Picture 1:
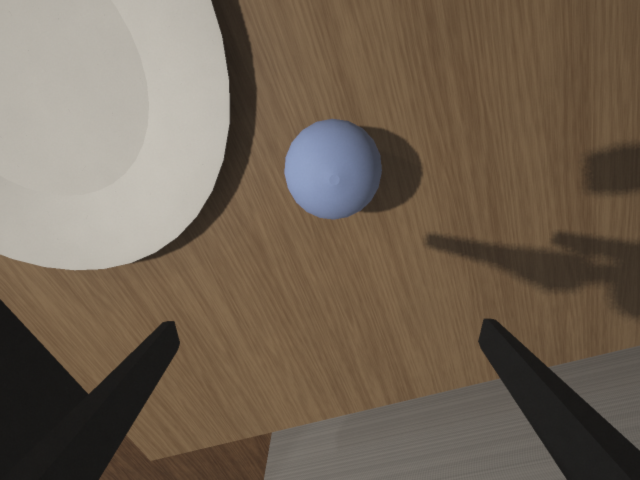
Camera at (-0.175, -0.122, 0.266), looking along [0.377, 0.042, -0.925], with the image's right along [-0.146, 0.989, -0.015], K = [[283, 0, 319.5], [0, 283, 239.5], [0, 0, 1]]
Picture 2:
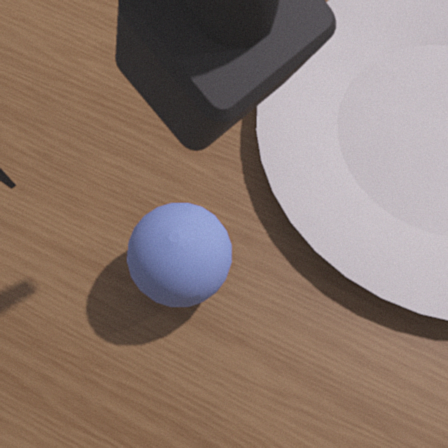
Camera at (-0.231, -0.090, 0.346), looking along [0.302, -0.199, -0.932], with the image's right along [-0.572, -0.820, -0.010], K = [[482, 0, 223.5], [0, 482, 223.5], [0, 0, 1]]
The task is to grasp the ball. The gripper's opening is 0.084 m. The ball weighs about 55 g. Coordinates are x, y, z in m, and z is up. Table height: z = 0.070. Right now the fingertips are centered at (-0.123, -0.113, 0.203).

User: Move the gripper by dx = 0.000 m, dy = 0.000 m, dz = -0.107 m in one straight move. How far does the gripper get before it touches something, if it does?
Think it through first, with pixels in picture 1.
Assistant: Path of the gripper's tip: (327, 331) to (325, 215)
Height above the table: 0.133 m to 0.027 m
Nothing is in the way.
Answer: All the way

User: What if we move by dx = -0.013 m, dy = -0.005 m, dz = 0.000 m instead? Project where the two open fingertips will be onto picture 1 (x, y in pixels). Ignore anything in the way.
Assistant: (157, 290) and (481, 287)
